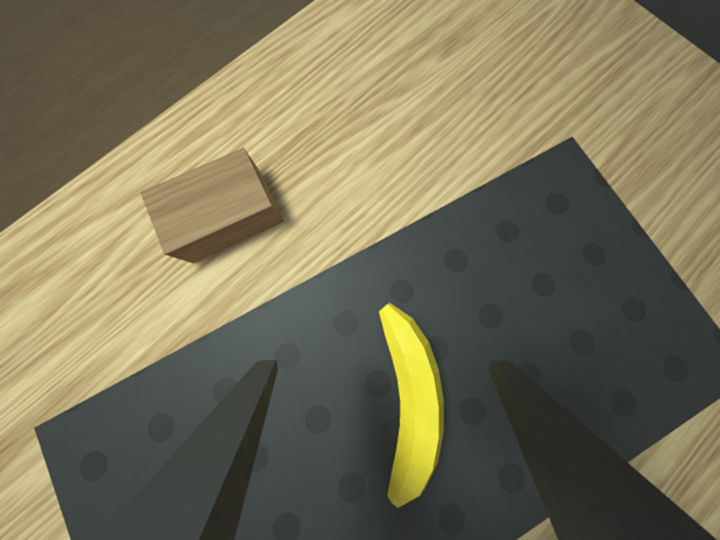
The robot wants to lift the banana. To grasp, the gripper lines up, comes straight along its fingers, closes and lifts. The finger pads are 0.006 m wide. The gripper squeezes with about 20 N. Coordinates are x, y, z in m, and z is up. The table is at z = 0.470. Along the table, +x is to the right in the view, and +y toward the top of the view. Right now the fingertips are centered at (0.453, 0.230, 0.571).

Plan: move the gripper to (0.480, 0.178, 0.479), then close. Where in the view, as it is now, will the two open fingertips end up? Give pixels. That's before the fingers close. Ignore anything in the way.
(353, 416) and (469, 417)

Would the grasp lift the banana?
Yes
